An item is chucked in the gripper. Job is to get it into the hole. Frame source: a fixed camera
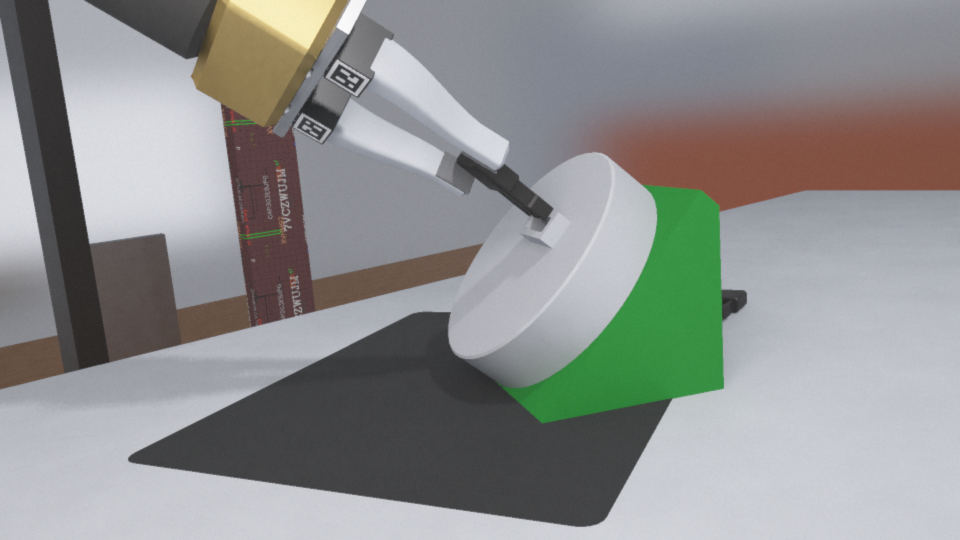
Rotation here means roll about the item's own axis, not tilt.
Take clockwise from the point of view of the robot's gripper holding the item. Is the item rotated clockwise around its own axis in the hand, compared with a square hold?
Yes
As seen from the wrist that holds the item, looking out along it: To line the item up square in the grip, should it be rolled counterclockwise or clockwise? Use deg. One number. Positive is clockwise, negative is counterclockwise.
-27
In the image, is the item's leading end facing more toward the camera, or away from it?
Away
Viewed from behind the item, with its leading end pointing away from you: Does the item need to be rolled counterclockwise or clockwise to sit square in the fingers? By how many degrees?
27° counterclockwise
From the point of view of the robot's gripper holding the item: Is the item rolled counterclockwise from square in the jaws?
No
